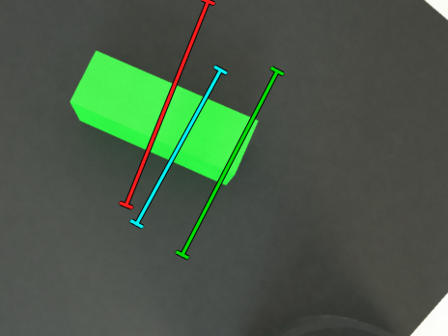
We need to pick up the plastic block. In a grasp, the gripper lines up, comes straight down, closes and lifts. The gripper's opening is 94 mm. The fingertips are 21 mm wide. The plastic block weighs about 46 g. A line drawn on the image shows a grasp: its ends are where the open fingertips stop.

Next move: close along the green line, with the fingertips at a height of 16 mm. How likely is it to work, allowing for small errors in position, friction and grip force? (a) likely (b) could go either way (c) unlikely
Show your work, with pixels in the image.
Open fingertips: [182, 254] and [277, 71]
Way in: clear.
The fingers overlap it by 10 mm from their tips.
Width at the pads: 24 mm
Once gripped, the pads press on it head-on.
Weight: about 46 g
Center of mass: [163, 120], 33 mm horizontally from the middle of where it's gripped
The pads can hold that.
Answer: a
